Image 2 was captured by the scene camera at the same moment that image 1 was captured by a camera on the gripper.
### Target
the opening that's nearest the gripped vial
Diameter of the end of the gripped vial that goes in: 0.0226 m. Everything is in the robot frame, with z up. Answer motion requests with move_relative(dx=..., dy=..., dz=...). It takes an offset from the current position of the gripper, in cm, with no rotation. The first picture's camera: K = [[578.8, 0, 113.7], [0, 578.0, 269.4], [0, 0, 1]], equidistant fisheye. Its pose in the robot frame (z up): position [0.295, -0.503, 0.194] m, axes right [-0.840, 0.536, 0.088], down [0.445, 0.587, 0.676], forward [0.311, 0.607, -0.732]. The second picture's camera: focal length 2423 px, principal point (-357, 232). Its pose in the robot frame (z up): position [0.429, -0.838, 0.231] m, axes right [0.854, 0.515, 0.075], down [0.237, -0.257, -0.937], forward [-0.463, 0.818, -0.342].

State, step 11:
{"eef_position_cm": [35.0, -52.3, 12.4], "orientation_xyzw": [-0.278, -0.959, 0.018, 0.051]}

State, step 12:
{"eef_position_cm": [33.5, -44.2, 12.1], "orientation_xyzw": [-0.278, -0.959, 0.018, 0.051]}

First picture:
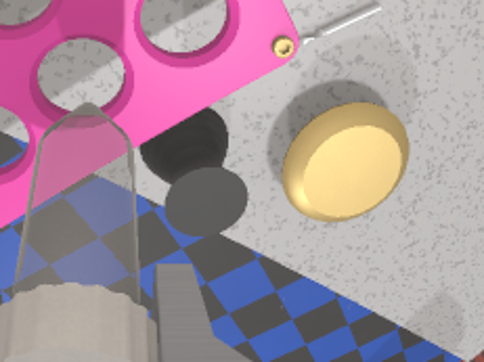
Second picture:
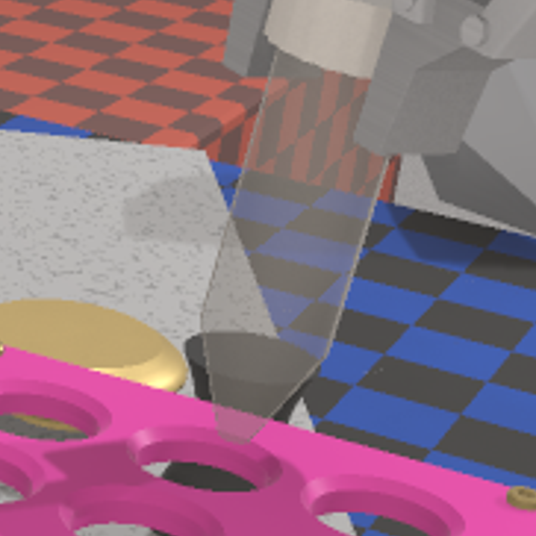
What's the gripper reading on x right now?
33.5 cm
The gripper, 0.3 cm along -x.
move_relative(dx=-0.3, dy=0.0, dz=0.0)
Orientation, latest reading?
[-0.278, -0.959, 0.018, 0.051]
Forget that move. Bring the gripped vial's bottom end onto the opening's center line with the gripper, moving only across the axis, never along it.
move_relative(dx=-0.3, dy=-0.7, dz=0.0)
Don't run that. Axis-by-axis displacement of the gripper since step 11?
[-1.5, 8.1, -0.3]
